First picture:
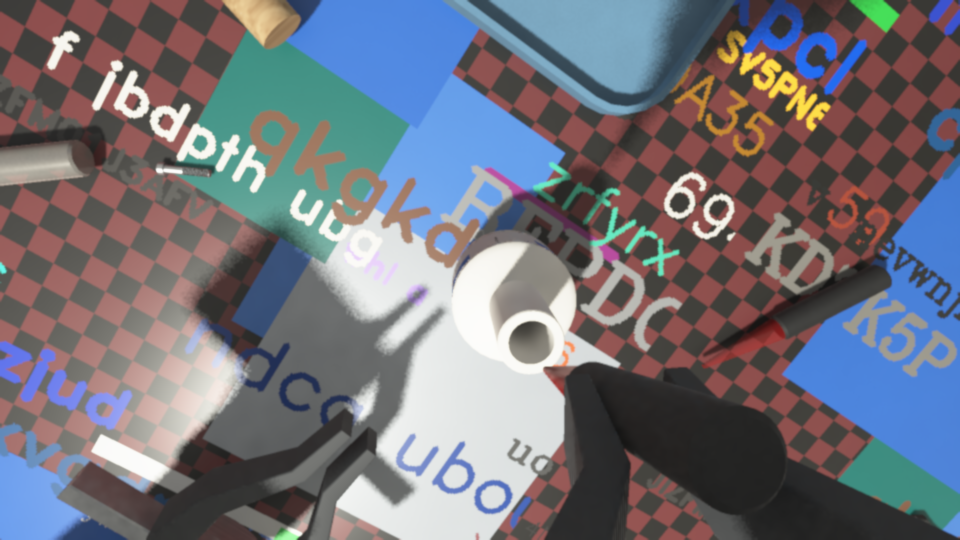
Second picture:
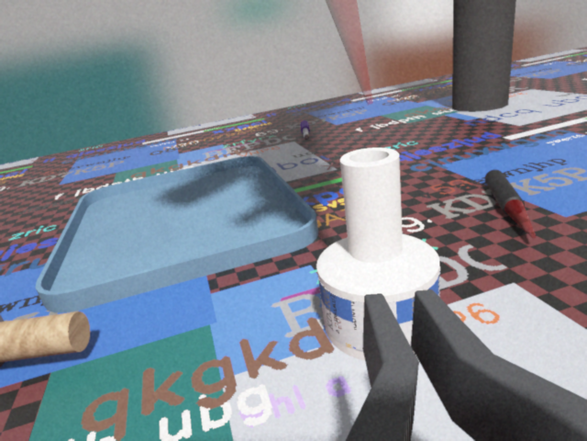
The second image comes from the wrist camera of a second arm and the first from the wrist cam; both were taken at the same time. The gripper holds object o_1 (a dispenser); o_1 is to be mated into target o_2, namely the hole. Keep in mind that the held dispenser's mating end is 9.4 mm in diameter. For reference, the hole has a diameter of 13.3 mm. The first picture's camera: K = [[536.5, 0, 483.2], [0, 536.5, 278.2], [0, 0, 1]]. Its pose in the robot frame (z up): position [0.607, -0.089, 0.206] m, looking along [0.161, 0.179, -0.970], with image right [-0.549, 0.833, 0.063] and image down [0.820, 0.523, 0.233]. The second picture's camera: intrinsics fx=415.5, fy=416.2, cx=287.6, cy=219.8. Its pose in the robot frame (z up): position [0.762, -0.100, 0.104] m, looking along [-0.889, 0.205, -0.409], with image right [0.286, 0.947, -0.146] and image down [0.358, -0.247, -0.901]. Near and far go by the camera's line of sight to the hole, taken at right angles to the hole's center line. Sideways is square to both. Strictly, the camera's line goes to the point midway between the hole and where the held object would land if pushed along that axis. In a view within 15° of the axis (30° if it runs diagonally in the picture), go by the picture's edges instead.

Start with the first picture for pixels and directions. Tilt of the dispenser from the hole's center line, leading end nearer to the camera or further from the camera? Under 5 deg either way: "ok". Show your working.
Leading end at (546, 369)
50 mm back along its center line: (622, 405)
If it were straight, that would be at (599, 490)
The difference has a component of 61.7 px nearer to the camera
At about 5.39 px/mm, that's 61.7 / 5.39 = 11.4 mm
Its back end leans asin(11.4 / 50) = 13° that way, so its leading end points further from the camera
Final answer: Further
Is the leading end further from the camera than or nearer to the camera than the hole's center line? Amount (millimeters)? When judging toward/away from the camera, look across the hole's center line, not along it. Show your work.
The first picture: leading end at (546, 369), hole at (531, 342)
The second picture: leading end at (370, 104), hole at (369, 156)
Let g be the gap along the axis, d the offset away from the first picture's camera, and s the offset to the right in the first picture
s ≈ 0.7 mm
In the first picture it looks 7.6 mm out along the axis: 0.38 g + 0.93 d - 0.01 s = 7.6
In the second picture it looks 16.2 mm out along the axis: 0.96 g - 0.04 d + 0.29 s = 16.2
Solving: g = 16.7 mm, d = 1.3 mm
Final answer: Further, 1.3 mm
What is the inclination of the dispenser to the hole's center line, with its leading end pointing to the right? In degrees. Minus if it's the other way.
-10
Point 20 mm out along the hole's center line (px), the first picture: (543, 370)
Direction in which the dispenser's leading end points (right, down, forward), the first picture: [-0.13, 0.05, 0.99]
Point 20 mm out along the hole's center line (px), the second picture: (364, 94)
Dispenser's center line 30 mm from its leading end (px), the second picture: (343, 7)
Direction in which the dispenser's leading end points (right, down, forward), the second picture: [0.31, 0.94, 0.17]
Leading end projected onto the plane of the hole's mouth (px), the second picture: (373, 155)
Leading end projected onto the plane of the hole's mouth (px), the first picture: (535, 346)
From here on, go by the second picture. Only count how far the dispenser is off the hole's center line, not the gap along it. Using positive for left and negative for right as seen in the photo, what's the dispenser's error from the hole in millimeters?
-1.5 mm
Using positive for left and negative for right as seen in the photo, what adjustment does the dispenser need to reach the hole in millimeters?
+1.5 mm
